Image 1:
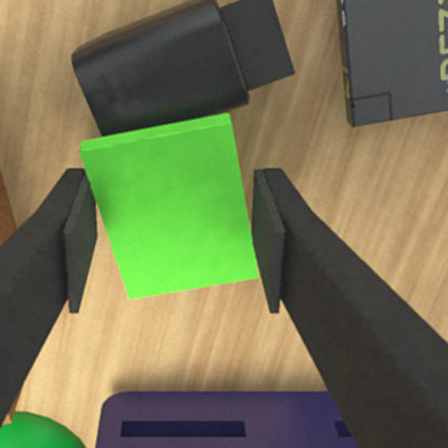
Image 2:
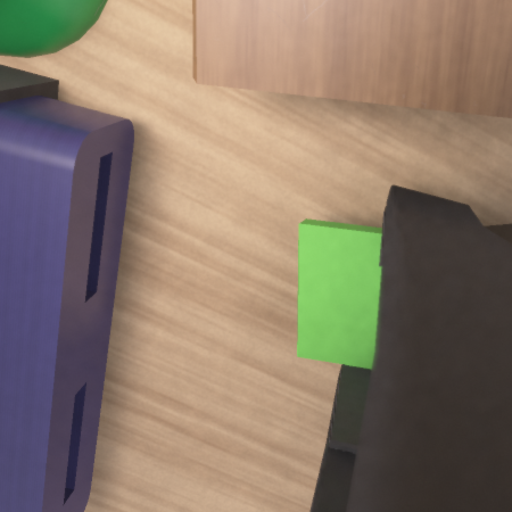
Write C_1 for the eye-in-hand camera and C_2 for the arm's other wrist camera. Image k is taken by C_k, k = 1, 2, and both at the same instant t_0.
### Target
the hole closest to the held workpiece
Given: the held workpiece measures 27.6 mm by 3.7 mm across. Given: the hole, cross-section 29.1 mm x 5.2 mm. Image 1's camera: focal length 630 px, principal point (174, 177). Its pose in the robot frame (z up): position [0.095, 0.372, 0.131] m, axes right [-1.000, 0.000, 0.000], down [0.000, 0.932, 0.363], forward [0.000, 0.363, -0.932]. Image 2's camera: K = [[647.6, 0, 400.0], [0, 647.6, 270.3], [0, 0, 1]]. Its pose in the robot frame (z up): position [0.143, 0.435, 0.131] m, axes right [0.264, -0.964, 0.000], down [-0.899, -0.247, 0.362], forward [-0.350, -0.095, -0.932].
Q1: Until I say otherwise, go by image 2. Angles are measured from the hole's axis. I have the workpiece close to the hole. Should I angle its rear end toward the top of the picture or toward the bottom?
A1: Bottom

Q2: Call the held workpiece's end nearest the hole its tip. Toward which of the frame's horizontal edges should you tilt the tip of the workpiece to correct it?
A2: Toward the top edge

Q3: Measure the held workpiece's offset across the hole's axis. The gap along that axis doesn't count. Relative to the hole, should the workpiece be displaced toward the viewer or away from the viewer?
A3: Toward the viewer

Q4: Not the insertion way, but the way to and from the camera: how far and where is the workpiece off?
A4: 1 mm too far from the camera

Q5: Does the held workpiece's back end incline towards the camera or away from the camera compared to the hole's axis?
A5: towards
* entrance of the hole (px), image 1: (183, 428)
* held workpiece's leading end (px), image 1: (193, 283)
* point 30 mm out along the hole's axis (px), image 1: (183, 320)
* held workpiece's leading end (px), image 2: (300, 289)
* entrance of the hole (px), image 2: (98, 229)
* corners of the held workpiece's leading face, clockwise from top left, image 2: (298, 223), (305, 218), (303, 348), (296, 356)
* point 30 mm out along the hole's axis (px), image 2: (255, 268)
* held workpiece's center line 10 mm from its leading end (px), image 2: (350, 296)
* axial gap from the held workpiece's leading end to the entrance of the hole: 39 mm
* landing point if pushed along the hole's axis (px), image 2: (97, 238)
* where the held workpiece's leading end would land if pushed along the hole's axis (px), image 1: (191, 429)
